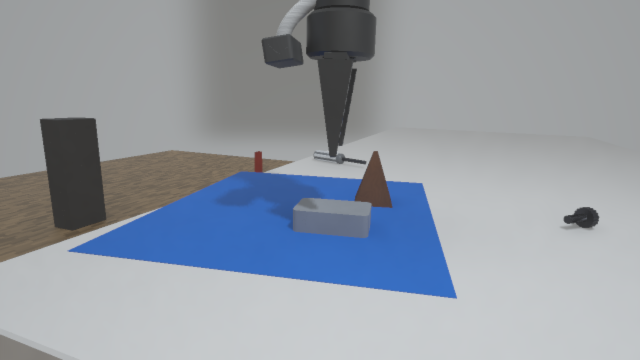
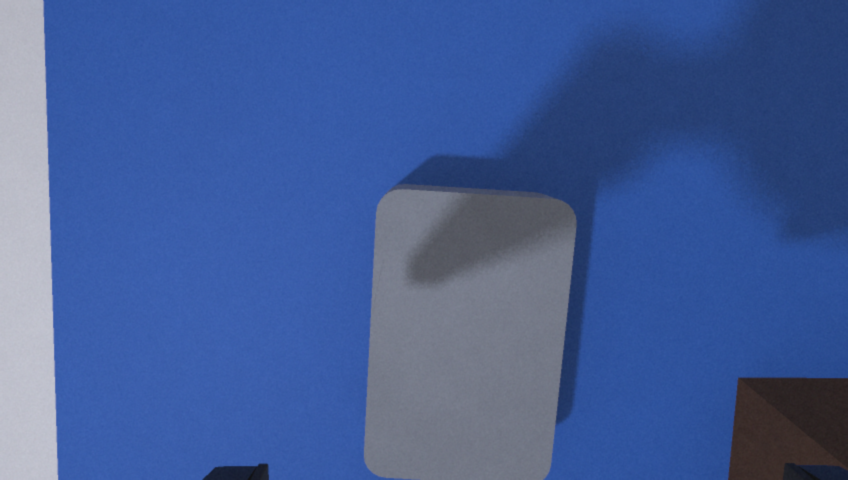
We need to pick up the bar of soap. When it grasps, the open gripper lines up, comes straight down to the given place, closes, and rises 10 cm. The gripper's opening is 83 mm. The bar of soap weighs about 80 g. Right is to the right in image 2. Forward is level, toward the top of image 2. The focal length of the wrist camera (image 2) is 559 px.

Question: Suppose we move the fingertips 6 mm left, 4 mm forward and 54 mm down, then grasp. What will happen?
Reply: The fingers miss it, and close on air.

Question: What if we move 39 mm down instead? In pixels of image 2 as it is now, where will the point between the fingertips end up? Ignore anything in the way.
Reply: [495, 382]

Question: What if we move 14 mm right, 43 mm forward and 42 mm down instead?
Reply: [557, 196]

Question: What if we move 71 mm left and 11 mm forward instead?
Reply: [83, 415]

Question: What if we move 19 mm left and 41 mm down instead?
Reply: [413, 378]

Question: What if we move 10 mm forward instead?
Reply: [527, 422]

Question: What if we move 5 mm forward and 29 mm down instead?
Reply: [501, 379]
